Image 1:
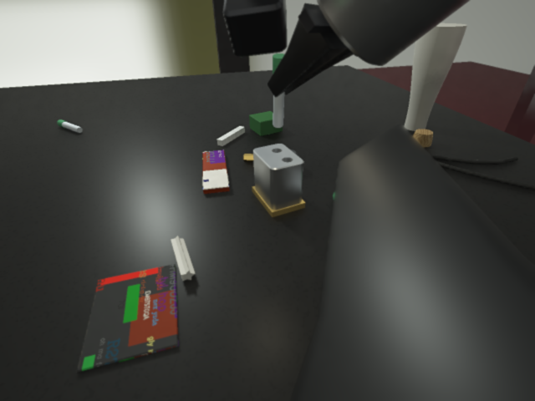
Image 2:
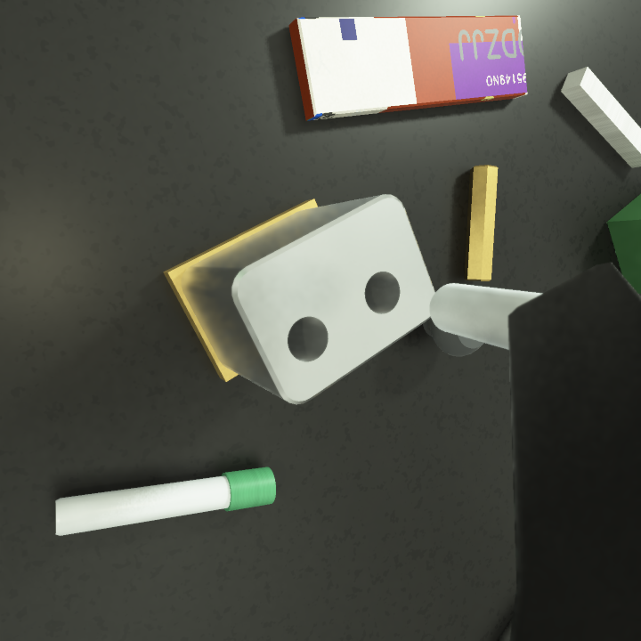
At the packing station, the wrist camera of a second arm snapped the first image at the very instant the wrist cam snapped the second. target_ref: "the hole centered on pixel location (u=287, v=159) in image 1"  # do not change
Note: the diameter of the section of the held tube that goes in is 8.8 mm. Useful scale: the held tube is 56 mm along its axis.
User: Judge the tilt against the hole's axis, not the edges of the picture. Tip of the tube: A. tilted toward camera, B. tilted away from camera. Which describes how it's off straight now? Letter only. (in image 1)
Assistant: B
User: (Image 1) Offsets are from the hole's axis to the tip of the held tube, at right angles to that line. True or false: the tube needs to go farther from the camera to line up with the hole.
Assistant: False
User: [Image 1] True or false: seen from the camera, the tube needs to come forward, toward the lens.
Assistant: True
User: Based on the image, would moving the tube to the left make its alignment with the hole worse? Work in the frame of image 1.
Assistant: Yes
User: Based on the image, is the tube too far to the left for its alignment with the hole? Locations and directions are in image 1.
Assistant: Yes
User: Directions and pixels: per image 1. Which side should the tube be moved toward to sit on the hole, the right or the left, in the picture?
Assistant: right
